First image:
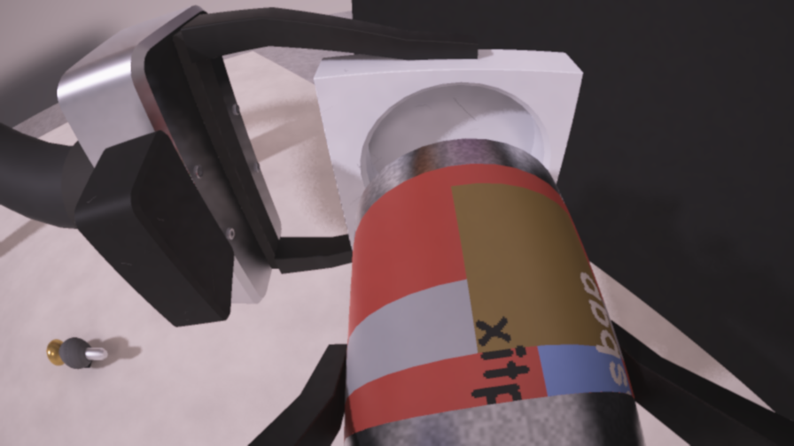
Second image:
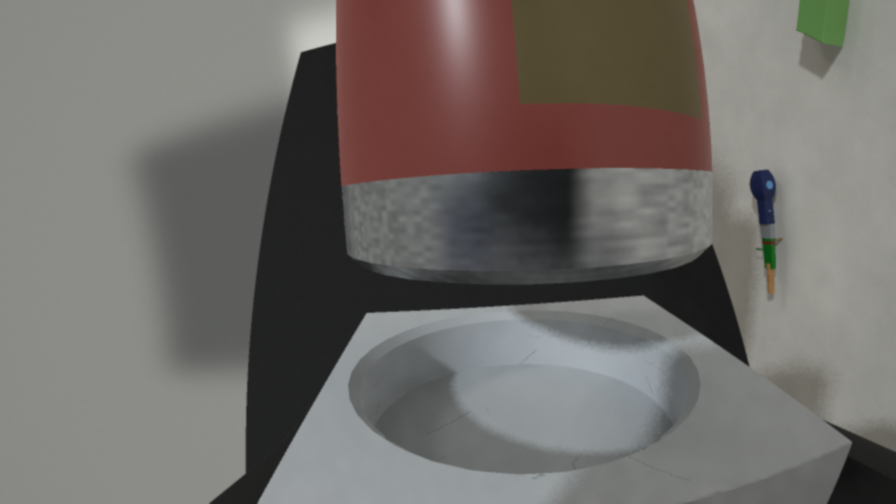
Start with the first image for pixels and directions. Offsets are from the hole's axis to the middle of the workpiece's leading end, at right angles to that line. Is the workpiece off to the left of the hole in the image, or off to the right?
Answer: It's off to the left.
